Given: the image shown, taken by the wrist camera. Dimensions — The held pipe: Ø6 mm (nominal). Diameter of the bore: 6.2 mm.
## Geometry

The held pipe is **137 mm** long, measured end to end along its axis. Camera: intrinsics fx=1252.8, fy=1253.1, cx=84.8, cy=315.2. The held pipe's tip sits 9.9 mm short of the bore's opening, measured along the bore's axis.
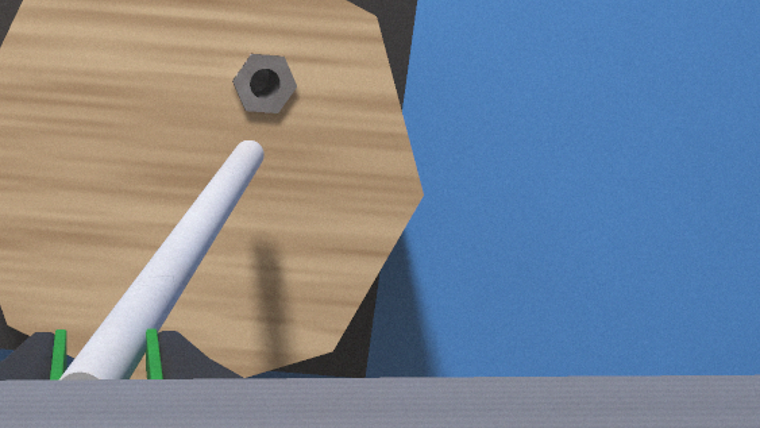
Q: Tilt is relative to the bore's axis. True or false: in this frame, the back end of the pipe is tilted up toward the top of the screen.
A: False
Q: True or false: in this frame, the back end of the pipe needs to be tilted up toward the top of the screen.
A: True
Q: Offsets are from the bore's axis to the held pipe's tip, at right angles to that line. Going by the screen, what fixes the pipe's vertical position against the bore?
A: Bring it higher
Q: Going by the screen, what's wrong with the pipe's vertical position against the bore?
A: It's low
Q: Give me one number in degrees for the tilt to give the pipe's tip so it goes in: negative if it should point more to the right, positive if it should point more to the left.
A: +12°
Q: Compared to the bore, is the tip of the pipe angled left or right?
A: Right.
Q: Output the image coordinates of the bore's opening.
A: (265, 83)
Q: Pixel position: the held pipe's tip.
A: (249, 154)
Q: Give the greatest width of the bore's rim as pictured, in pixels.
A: 31
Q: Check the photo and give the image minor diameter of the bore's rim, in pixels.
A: 30
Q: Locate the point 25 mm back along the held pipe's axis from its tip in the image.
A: (232, 179)
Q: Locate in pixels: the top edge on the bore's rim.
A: (265, 68)
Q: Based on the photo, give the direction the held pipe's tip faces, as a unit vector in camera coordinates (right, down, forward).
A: [0.24, -0.30, 0.92]
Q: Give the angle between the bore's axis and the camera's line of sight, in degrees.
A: 7
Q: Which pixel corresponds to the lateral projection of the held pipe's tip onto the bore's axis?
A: (270, 87)
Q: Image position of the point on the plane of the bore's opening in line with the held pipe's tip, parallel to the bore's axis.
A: (244, 149)
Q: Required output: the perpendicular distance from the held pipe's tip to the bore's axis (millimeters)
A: 14.0
